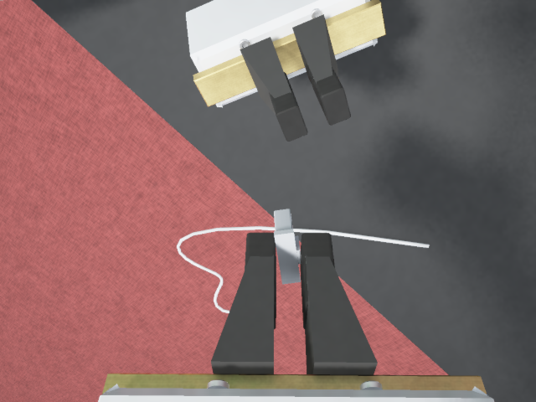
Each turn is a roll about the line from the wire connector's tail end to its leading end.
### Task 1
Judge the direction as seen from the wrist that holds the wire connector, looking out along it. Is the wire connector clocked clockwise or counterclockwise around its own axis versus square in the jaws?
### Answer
counterclockwise
